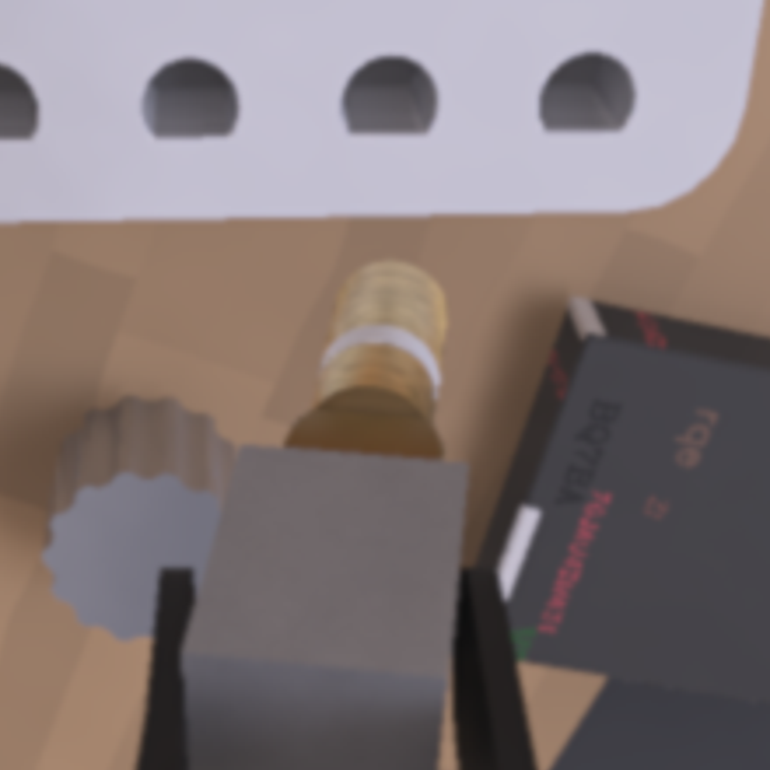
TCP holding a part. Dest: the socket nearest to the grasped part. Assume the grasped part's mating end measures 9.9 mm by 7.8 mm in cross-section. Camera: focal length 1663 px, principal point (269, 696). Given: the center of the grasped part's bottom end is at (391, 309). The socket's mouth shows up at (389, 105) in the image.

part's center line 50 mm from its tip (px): (326, 673)
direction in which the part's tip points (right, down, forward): [0.14, -0.66, 0.74]
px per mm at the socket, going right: 8.8
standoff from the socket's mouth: 55.0 mm
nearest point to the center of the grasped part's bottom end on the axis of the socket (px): (448, 308)
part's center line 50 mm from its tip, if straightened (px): (465, 637)
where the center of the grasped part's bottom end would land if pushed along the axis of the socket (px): (345, 106)
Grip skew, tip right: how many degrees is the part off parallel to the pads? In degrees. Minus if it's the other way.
+8
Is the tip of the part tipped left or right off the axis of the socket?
right
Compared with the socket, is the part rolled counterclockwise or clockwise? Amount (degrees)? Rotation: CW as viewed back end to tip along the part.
clockwise, 1°
